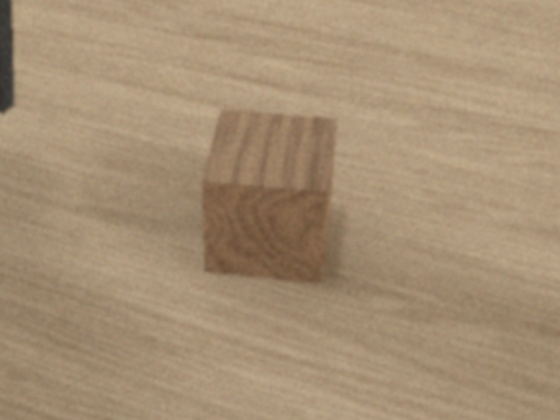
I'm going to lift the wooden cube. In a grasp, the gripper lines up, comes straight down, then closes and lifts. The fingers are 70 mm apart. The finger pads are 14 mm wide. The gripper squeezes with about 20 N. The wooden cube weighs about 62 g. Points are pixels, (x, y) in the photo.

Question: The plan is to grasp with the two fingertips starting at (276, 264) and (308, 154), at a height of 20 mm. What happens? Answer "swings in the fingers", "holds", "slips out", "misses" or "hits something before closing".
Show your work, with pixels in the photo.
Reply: Way in: clear.
The fingers overlap it by 27 mm from their tips.
Width at the pads: 47 mm
Once gripped, the pads press on it head-on.
Weight: about 62 g
Center of mass: (270, 195), 10 mm horizontally from the middle of where it's gripped
The pads can hold that.
Answer: holds
